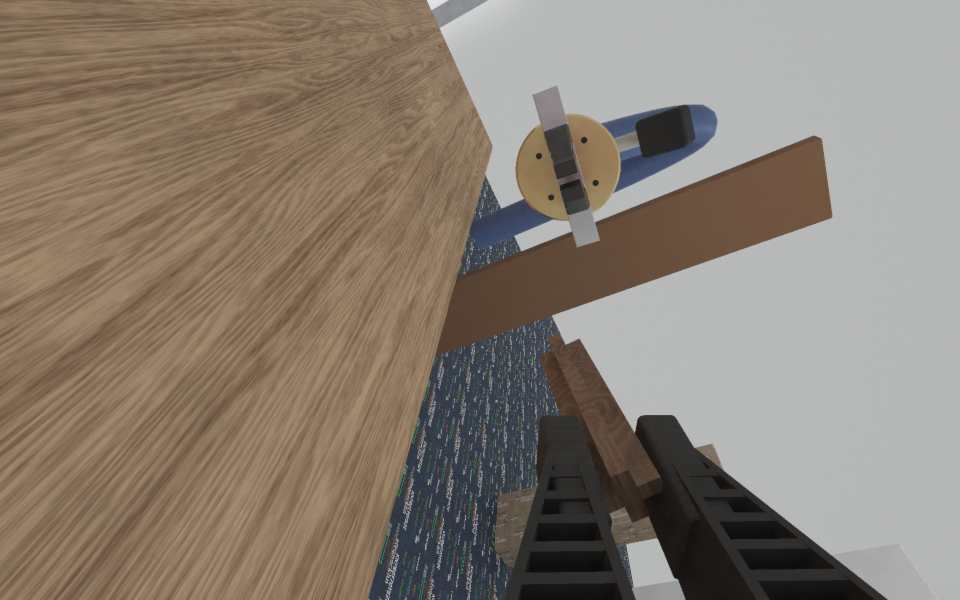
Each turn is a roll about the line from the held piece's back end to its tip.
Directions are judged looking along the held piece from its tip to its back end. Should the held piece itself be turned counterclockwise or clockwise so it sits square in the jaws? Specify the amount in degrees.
Counterclockwise, 26 degrees
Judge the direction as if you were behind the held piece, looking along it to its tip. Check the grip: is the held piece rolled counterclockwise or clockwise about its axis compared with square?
Counterclockwise
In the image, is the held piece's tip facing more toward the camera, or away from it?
Away
